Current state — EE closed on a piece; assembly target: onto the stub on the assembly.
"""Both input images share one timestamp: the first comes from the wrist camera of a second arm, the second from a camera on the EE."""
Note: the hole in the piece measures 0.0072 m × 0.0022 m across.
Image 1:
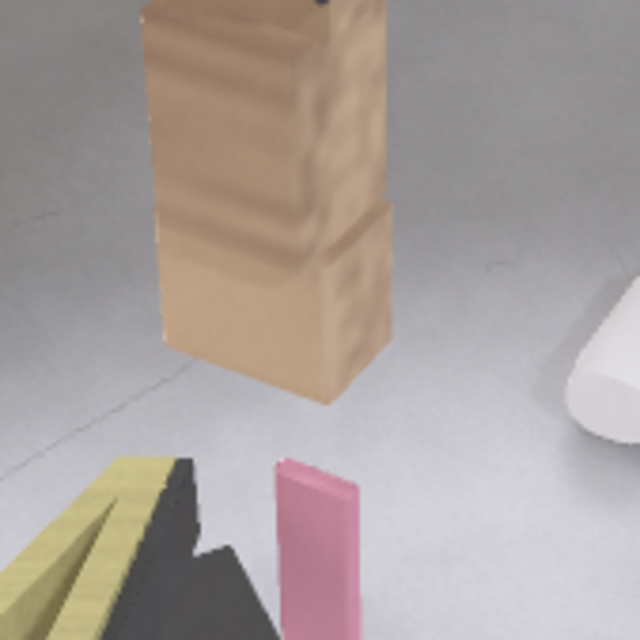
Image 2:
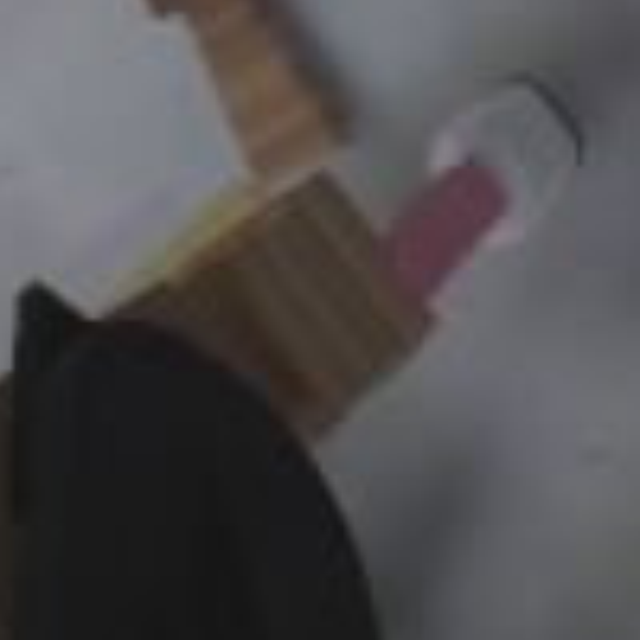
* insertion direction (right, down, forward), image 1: [-0.07, 0.84, 0.54]
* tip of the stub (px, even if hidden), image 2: (393, 275)
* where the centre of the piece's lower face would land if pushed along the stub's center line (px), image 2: (372, 245)
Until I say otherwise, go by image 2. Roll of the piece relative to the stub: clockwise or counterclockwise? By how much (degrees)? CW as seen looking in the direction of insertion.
counterclockwise, 1 degree
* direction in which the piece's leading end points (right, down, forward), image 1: [-0.07, 0.84, 0.54]
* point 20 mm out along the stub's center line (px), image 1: (309, 257)
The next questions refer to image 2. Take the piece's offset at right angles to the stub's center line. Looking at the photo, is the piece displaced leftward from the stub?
Yes
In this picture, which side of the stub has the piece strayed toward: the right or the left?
It has strayed toward the left.
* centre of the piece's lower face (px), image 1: (279, 343)
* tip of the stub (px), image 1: (316, 473)
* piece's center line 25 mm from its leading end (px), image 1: (267, 45)
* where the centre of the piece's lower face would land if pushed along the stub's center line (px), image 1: (283, 460)
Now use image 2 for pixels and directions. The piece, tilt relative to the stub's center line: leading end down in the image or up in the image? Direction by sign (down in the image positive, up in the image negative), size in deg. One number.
0
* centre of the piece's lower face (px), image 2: (334, 278)
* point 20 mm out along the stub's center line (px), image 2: (323, 343)
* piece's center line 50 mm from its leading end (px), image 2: (32, 528)
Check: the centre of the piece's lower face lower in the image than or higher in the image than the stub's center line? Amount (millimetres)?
higher, 2.3 mm
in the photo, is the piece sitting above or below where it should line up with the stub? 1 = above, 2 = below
1
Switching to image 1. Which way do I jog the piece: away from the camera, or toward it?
toward
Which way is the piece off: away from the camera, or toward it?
away
